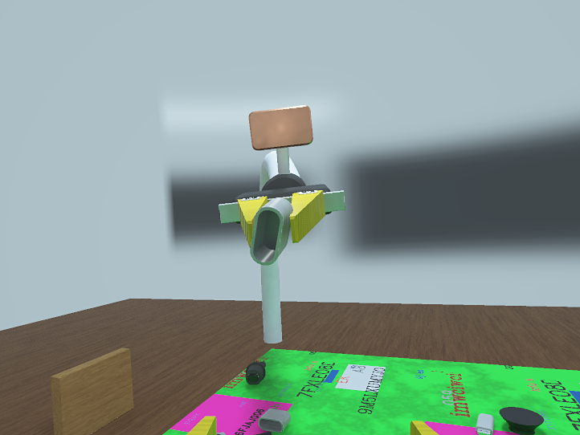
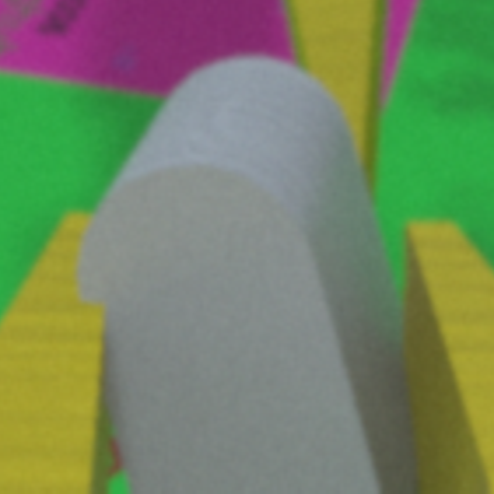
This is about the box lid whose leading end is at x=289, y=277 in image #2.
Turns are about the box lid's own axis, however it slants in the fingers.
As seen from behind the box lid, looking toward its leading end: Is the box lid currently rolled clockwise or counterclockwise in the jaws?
counterclockwise

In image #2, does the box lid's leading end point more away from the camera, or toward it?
away

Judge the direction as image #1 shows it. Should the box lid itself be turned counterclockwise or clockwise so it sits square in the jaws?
counterclockwise
